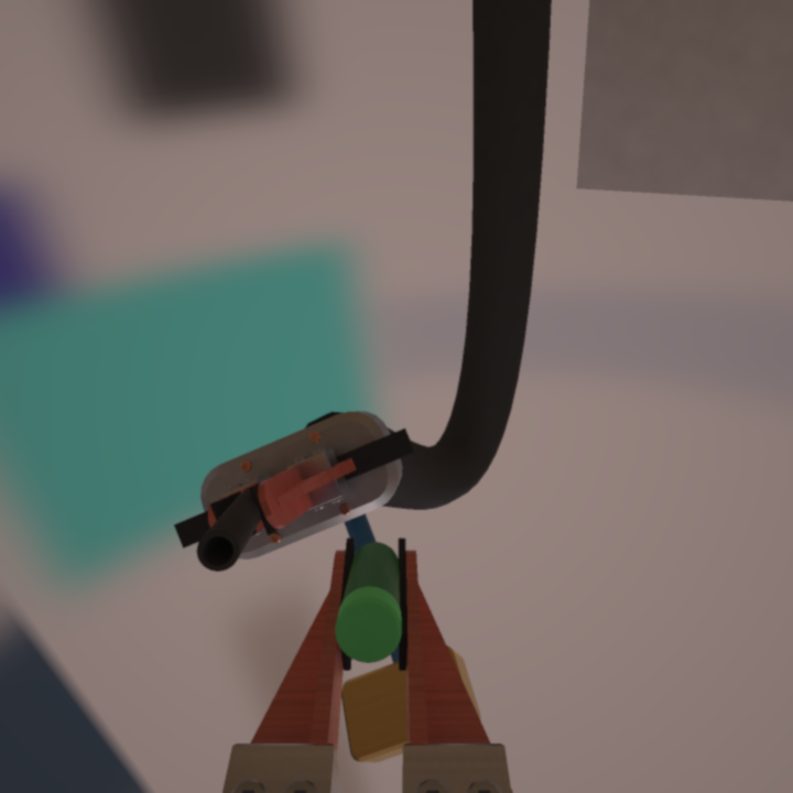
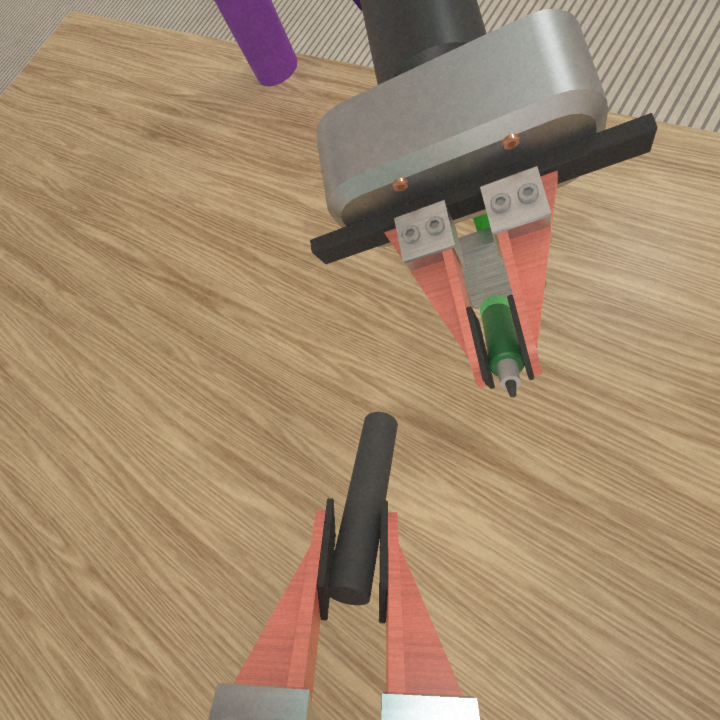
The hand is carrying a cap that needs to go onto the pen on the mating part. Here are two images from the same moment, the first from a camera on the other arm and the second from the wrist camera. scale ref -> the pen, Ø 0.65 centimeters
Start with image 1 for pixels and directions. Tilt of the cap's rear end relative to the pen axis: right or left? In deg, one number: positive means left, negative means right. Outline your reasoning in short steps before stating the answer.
Leading end at [218, 551]
50 mm back along its center line: [252, 503]
If it were straight, that would be at [266, 508]
The difference has a component of 13.8 px left
At about 2.84 px/mm, that's 13.8 / 2.84 = 4.9 mm
Its rear end leans asin(4.9 / 50) = 6° that way, so its leading end points right
Answer: 6

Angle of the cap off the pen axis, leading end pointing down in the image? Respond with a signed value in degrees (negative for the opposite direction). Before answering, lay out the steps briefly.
Leading end at [218, 551]
50 mm back along its center line: [252, 503]
If it were straight, that would be at [266, 508]
The difference has a component of 4.7 px up in the image
At about 2.83 px/mm, that's 4.7 / 2.83 = 1.7 mm
Its rear end leans asin(1.7 / 50) = 2° that way, so its leading end points down in the image
Answer: 2

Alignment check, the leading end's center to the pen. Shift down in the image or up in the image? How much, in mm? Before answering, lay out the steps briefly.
Leading end at [218, 551], pen at [377, 547]
Gap along the axis ≈ 0.7 mm
Pushed straight on, it lands at [217, 552]
Its miss has a component of 4.4 px down in the image
Scale that way ≈ 3.91 px/mm
Offset = 4.4 / 3.91 = 1.1 mm
Answer: 1.1 mm up

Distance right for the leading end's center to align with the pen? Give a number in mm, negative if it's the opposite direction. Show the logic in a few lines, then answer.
Leading end at [218, 551], pen at [377, 547]
Gap along the axis ≈ 0.7 mm
Pushed straight on, it lands at [217, 552]
Its miss has a component of 160.5 px left
Scale that way ≈ 3.93 px/mm
Offset = 160.5 / 3.93 = 40.8 mm
Answer: 40.8
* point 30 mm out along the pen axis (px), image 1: [380, 519]
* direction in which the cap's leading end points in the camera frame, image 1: [0.10, 0.05, -0.99]
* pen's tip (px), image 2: [513, 395]
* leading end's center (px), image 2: [381, 422]
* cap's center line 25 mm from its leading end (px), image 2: [367, 491]
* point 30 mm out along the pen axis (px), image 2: [530, 480]
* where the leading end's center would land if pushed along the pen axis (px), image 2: [381, 420]

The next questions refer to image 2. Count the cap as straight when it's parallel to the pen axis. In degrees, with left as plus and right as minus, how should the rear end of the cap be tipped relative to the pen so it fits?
-5°
